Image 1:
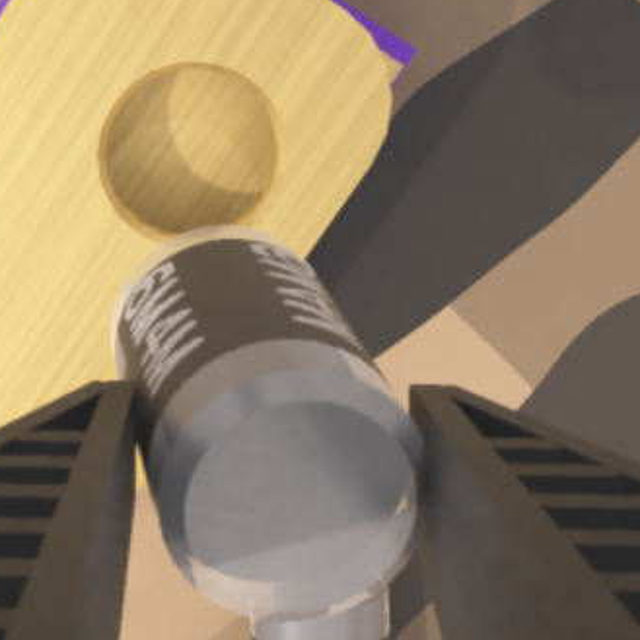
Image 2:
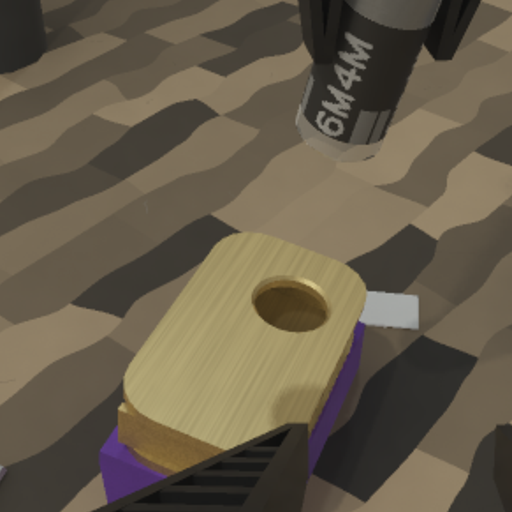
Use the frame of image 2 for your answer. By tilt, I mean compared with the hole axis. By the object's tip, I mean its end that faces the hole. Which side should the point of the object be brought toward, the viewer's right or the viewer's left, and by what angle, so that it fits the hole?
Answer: The viewer's right, 6°
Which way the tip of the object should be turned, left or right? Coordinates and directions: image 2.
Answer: It should be turned to the right.
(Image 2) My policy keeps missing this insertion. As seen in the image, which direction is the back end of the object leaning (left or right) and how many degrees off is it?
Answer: Right, 6 degrees
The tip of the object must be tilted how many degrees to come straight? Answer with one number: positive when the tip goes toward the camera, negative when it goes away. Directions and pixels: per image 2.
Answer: +2°
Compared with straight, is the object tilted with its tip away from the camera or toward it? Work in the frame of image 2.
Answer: It's tilted with its tip away from the camera.
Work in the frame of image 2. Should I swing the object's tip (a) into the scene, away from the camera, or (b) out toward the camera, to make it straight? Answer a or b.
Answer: b
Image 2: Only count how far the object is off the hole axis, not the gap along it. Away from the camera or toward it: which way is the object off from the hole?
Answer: toward
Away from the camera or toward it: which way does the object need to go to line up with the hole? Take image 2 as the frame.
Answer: away
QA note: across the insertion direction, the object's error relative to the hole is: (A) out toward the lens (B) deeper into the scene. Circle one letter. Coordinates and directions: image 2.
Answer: A
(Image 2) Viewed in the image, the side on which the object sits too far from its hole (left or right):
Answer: Right
